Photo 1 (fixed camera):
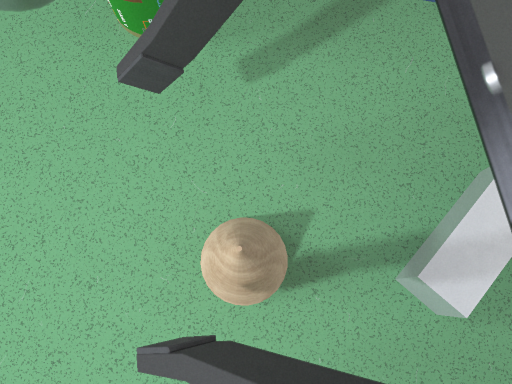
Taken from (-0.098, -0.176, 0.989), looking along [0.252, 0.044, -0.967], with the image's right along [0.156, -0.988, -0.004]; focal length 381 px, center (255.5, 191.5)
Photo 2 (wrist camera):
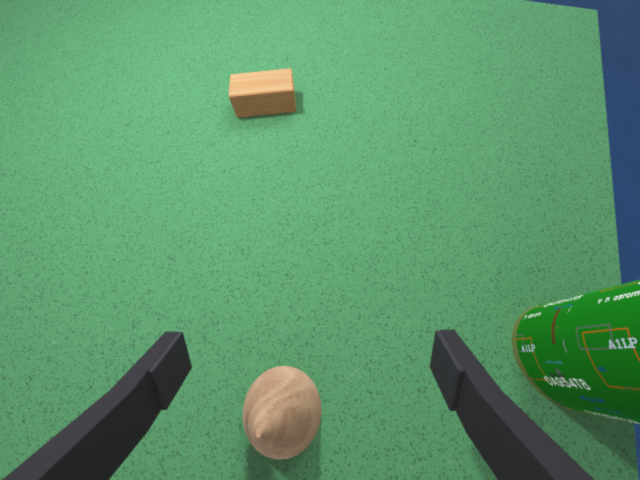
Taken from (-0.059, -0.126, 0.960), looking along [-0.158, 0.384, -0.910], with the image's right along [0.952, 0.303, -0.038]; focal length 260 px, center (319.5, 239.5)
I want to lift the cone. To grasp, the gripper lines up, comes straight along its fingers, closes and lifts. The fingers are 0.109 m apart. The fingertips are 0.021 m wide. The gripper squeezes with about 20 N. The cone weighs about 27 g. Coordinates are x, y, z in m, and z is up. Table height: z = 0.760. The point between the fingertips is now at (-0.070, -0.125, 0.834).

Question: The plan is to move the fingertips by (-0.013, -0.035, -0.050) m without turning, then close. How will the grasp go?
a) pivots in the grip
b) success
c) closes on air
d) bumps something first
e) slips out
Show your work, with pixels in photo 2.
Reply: Open fingertips: (181, 407) and (368, 407)
Their height above the table: 0.024 m
Way in: clear.
The fingers overlap it by 0.025 m from their tips.
Width at the pads: 0.036 m
Once gripped, the pads press on it about 25° from head-on.
Weight: about 27 g
Center of mass: (277, 414)
The pads can hold that.
Answer: b
